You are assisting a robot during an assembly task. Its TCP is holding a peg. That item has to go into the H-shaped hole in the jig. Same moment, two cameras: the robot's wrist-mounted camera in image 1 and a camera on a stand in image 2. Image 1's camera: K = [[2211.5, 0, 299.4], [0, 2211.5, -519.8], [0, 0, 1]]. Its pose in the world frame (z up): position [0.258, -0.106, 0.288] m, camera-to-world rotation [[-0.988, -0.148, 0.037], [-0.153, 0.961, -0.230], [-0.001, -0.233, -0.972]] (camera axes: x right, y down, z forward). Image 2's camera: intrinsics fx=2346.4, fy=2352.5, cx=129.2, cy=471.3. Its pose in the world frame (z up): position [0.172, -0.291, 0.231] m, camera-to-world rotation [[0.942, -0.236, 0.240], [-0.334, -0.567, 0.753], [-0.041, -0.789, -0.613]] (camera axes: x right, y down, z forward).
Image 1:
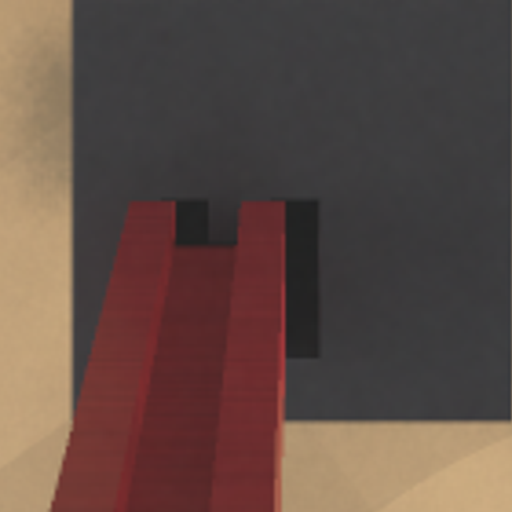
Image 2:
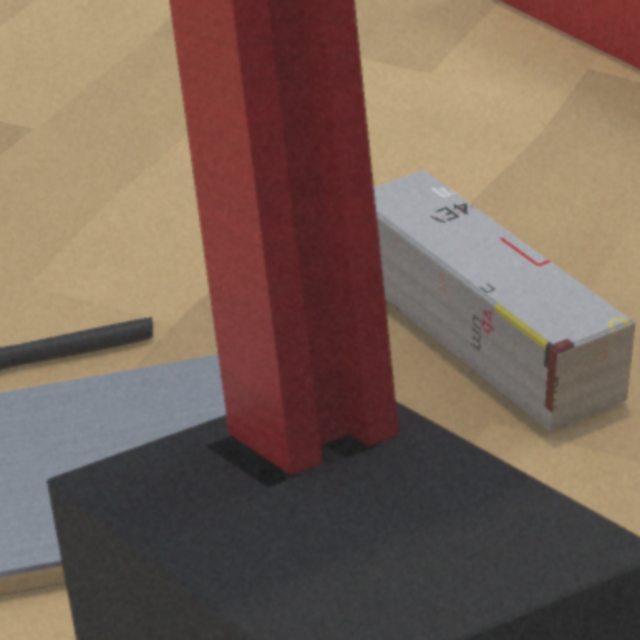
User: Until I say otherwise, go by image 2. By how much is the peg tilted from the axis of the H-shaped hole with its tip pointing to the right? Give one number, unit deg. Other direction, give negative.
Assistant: 0
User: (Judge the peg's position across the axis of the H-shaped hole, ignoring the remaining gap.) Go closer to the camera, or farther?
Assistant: Closer.
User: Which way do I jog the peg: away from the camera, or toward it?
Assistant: toward
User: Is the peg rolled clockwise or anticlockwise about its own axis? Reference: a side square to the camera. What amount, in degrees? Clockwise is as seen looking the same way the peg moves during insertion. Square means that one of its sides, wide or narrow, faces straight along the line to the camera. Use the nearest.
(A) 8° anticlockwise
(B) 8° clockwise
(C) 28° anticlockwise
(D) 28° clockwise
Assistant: C
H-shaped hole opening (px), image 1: (240, 278)
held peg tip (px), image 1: (207, 278)
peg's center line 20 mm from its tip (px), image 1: (197, 357)
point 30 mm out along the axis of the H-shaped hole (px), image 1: (230, 406)
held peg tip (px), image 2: (313, 436)
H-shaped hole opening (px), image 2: (291, 445)
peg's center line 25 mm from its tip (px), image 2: (290, 245)
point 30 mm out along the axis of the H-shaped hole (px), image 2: (260, 214)
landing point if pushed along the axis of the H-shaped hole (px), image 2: (313, 437)
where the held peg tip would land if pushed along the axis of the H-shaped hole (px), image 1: (208, 277)
